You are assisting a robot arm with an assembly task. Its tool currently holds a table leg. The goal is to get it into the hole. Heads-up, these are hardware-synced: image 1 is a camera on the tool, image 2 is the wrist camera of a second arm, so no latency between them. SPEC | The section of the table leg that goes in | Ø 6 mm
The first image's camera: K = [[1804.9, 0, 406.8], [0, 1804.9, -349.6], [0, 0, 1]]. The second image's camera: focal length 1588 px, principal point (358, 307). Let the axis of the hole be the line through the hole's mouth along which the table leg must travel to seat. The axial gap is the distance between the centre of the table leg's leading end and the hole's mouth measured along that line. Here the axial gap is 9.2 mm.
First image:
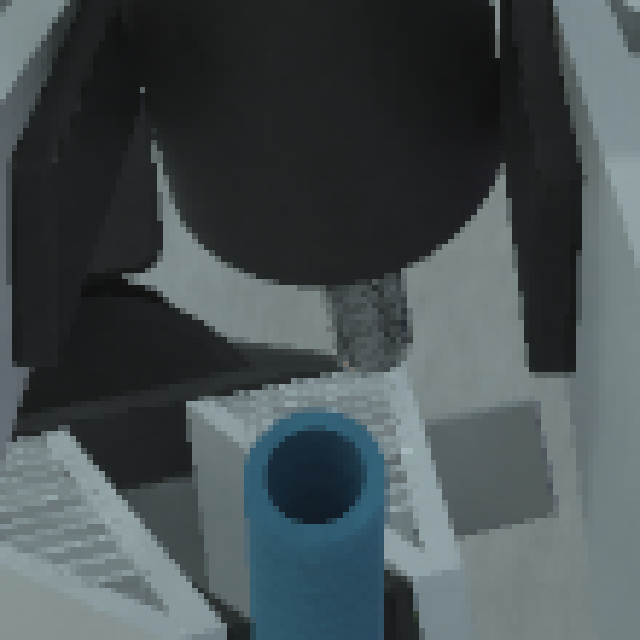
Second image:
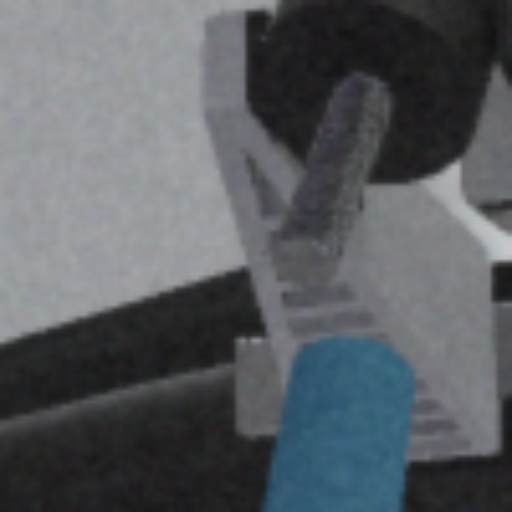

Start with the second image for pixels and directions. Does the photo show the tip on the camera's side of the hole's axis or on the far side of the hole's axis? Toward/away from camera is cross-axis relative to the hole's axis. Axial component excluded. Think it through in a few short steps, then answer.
The second image: tip at (302, 265), hole at (353, 378)
The first image: tip at (373, 340), hole at (315, 474)
Let g be the gap along the axis, d the offset away from the second image's camera, and s the offset to the right in the second image
s ≈ -5.9 mm
In the second image it looks 8.9 mm out along the axis: 0.76 g - 0.65 d - 0.02 s = 8.9
In the first image it looks 4.4 mm across the axis (right is positive): 0.39 d - 0.92 s = 4.4
Solving: g = 9.3 mm, d = -2.6 mm
So: camera's side
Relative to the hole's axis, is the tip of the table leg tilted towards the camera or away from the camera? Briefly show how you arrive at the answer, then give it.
Tip at (302, 265)
30 mm back along its center line: (380, 53)
If it were straight, that would be at (344, 52)
The difference has a component of 7.0 px towards the camera
At about 8.11 px/mm, that's 7.0 / 8.11 = 0.9 mm
Its rear end leans asin(0.9 / 30) = 2° that way, so its tip points away from the camera
So: away
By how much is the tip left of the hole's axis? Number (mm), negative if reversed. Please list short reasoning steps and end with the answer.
Tip at (302, 265), hole at (353, 378)
Gap along the axis ≈ 9.2 mm
Pushed straight in, it lands at (286, 344)
Its miss has a component of 71.5 px left
Scale that way ≈ 12.11 px/mm
Offset = 71.5 / 12.11 = 5.9 mm
So: 5.9
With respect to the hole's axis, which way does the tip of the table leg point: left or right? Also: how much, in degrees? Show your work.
Tip at (302, 265)
30 mm back along its center line: (380, 53)
If it were straight, that would be at (344, 52)
The difference has a component of 35.3 px right
At about 10.15 px/mm, that's 35.3 / 10.15 = 3.5 mm
Its rear end leans asin(3.5 / 30) = 7° that way, so its tip points left
So: left, 7°
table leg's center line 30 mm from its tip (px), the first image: (321, 67)
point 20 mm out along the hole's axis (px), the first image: (312, 309)
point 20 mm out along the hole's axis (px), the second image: (378, 215)
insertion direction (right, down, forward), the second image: [-0.12, 0.72, -0.68]
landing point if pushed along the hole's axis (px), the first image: (372, 412)
